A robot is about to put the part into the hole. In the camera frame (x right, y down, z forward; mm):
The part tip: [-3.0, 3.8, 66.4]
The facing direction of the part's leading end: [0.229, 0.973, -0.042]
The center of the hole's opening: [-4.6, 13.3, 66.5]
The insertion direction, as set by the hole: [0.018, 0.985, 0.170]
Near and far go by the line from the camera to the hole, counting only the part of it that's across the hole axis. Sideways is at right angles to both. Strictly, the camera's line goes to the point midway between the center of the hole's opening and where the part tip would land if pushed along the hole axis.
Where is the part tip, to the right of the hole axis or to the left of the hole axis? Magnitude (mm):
Right, 1.9 mm
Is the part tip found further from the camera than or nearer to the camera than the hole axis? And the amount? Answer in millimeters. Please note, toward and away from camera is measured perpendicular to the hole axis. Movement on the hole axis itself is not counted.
Further, 1.3 mm
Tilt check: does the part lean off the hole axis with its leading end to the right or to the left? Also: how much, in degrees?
Right, 11 degrees
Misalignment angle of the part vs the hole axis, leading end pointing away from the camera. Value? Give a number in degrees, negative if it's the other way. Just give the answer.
-13
